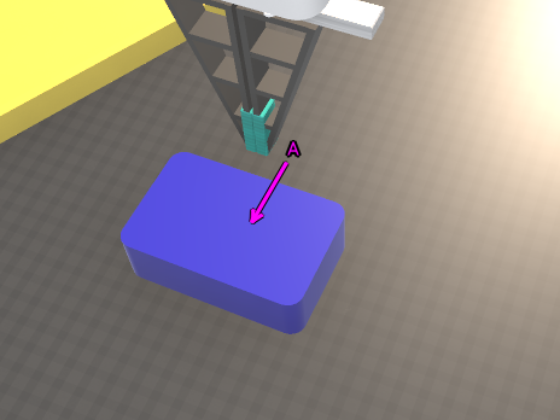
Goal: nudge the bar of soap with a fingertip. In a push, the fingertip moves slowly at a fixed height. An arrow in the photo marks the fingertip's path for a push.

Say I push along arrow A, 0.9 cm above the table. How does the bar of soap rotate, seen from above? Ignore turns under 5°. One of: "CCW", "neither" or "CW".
neither
